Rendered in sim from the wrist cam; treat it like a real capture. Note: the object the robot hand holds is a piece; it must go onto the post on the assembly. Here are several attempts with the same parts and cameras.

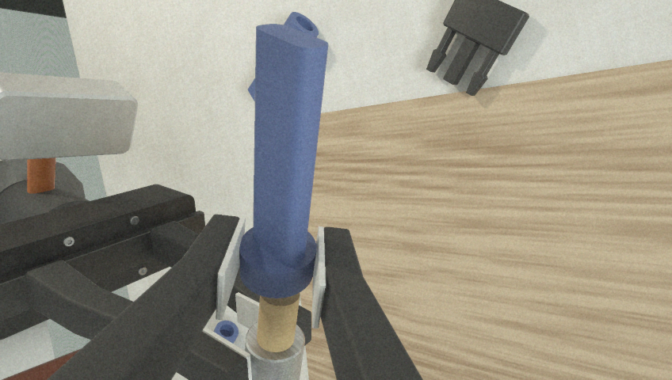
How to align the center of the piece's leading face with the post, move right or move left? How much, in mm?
Right, 2 mm
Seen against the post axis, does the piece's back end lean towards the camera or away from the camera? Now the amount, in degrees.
Towards, 9 degrees
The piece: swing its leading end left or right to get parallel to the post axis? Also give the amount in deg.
Left, 1 degree
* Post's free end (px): [280, 292]
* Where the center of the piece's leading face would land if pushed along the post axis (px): [275, 291]

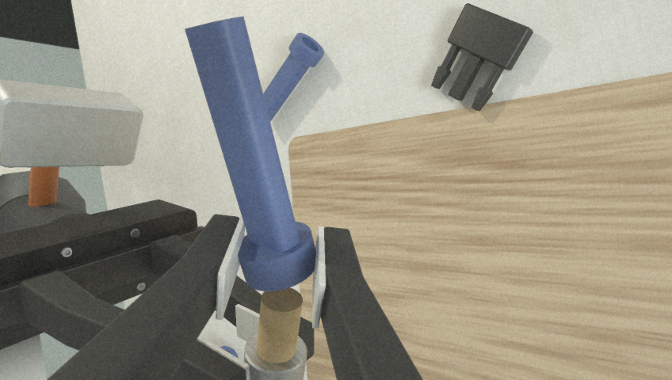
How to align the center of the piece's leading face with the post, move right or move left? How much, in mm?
Right, 1 mm
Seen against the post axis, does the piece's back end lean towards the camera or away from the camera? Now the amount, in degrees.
Towards, 1 degree
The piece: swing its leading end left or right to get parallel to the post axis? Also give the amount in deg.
Left, 19 degrees
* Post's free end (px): [282, 298]
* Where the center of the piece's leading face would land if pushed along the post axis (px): [279, 290]

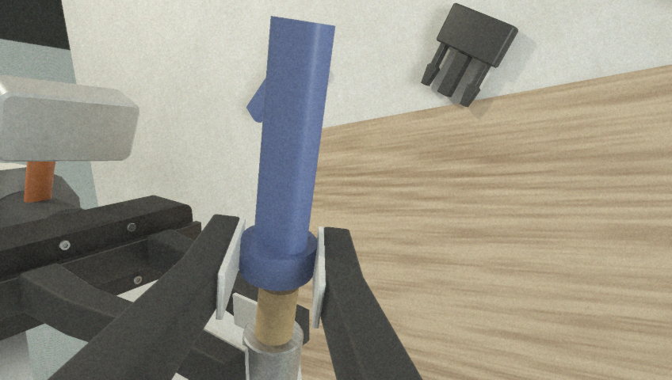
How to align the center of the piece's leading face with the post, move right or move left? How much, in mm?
Right, 1 mm
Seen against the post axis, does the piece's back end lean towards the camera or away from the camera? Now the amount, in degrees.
Towards, 1 degree
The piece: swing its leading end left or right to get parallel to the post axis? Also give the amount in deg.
0 degrees
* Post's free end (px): [279, 283]
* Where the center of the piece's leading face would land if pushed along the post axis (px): [274, 287]
